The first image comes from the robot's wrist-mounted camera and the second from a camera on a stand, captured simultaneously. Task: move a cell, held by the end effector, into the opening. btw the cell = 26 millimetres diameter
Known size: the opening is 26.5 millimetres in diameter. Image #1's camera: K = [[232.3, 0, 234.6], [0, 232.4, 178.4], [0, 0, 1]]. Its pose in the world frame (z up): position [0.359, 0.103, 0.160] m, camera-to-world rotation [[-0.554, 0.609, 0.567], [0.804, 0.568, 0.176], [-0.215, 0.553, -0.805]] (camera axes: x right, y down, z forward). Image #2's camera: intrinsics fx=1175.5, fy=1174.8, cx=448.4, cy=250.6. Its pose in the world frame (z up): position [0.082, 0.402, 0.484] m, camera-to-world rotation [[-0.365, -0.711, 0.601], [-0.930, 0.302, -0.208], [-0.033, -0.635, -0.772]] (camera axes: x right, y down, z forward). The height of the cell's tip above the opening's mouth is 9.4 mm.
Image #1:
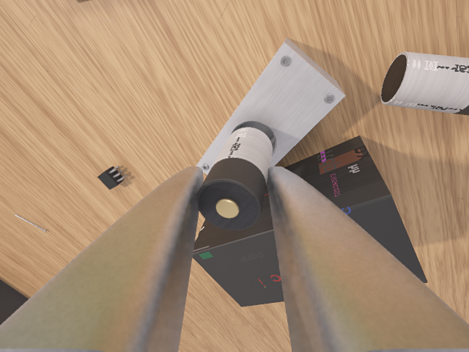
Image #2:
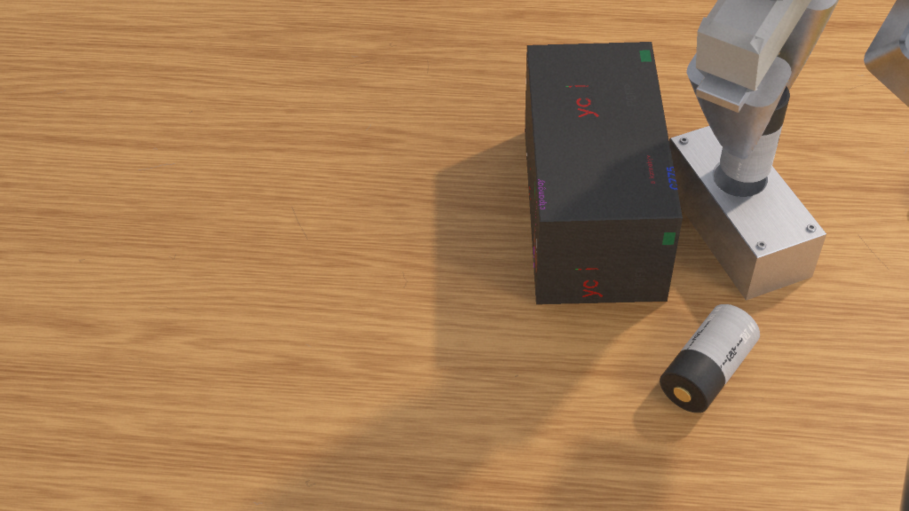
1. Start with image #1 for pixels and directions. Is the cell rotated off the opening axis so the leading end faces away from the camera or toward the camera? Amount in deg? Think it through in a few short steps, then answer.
Leading end at [249, 149]
50 mm back along its center line: [227, 207]
If it were straight, that would be at [227, 207]
The difference has a component of 0.0 px away from the camera
At about 1.89 px/mm, that's 0.0 / 1.89 = 0.0 mm
Its tail end leans asin(0.0 / 50) = 0° that way
Final answer: 0°
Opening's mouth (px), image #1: [252, 143]
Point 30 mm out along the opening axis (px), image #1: [243, 170]
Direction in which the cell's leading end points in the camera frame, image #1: [0.22, -0.55, 0.80]
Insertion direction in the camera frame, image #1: [0.22, -0.55, 0.80]
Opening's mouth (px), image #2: [740, 176]
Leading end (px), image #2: [745, 164]
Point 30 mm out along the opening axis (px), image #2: [749, 135]
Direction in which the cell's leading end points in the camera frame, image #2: [0.03, 0.63, 0.77]
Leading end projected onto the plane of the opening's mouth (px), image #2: [742, 176]
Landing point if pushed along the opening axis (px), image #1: [251, 141]

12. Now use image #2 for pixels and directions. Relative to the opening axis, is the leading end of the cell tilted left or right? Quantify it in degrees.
0°
